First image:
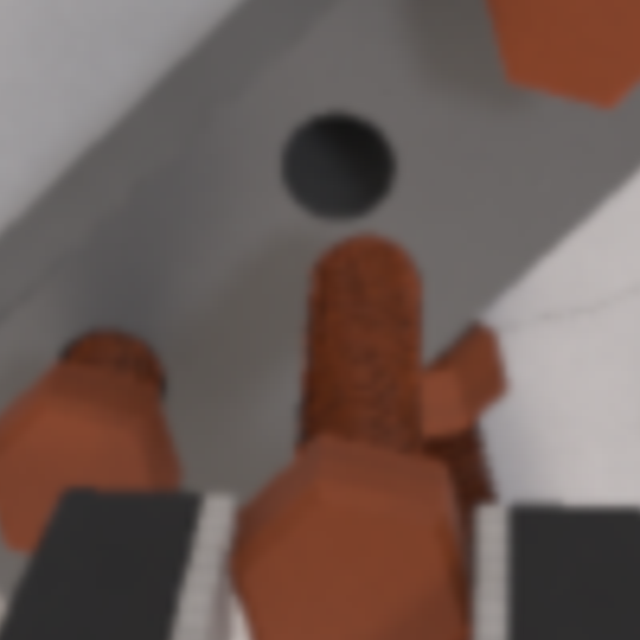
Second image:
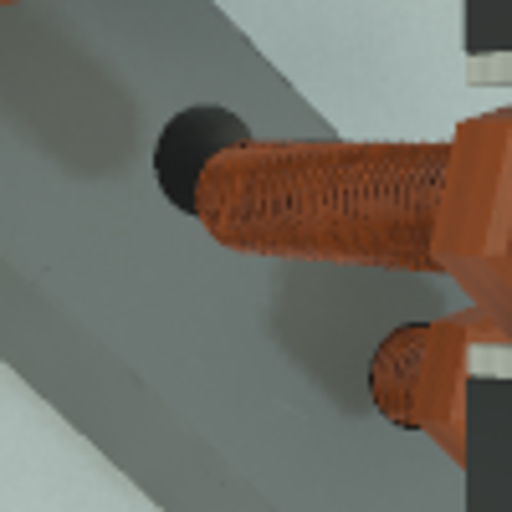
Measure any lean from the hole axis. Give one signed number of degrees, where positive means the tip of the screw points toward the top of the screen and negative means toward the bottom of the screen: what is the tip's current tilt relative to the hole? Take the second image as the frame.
2

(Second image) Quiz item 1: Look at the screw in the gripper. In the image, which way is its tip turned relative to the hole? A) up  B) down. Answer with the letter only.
A

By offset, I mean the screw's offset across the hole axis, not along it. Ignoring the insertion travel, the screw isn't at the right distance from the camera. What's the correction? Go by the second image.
Move it farther from the camera.

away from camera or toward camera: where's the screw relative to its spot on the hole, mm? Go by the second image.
toward camera, 3.4 mm

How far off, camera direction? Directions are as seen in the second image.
3.4 mm too close to the camera.

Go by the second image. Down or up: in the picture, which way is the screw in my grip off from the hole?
down
